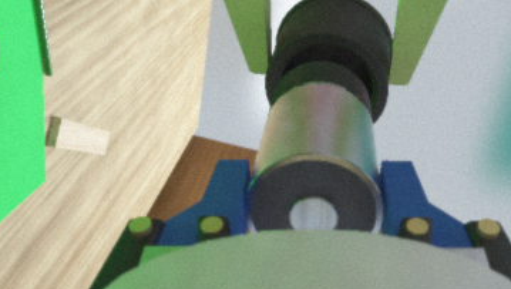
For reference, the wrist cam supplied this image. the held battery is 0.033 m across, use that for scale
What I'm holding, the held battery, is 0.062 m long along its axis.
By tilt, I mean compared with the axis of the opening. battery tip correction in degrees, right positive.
3
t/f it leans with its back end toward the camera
true
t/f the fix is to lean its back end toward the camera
false
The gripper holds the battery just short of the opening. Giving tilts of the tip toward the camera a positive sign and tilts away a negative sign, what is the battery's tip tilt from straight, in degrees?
-10°
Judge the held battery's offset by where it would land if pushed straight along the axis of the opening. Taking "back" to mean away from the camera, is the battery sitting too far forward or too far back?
too far forward
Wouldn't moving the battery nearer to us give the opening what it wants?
No
